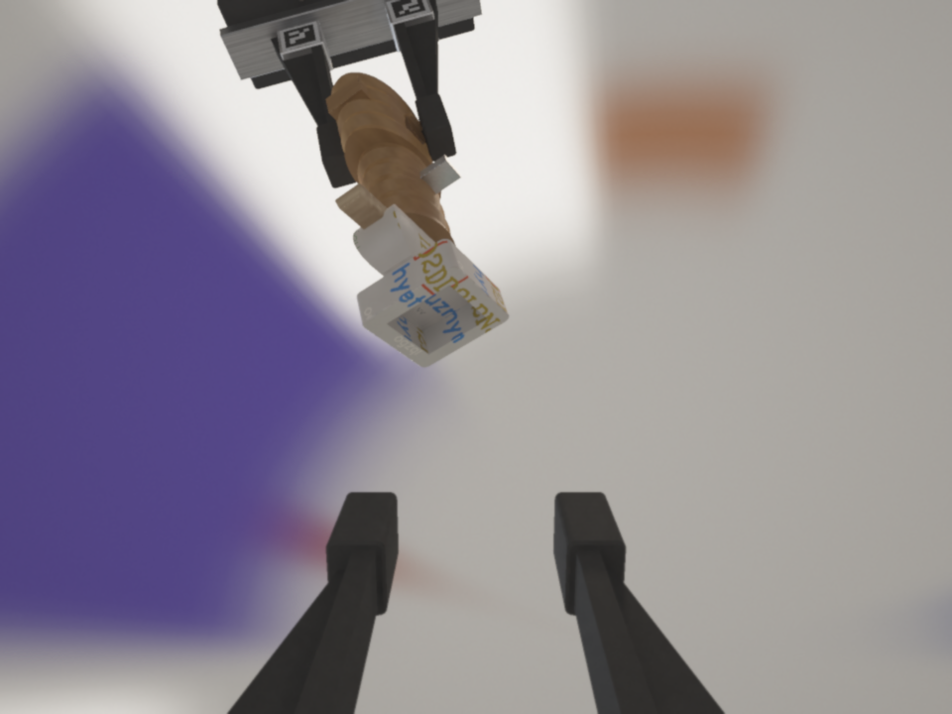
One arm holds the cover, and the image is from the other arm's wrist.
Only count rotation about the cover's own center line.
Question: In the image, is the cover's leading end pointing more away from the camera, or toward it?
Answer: toward
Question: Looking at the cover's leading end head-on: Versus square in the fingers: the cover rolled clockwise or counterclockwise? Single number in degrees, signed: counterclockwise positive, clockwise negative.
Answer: 23
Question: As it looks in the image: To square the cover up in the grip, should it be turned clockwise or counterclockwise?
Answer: clockwise
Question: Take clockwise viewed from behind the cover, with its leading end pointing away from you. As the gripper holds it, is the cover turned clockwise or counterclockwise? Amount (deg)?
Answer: clockwise, 23°
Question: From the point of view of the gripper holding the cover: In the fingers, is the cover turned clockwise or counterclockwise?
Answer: clockwise
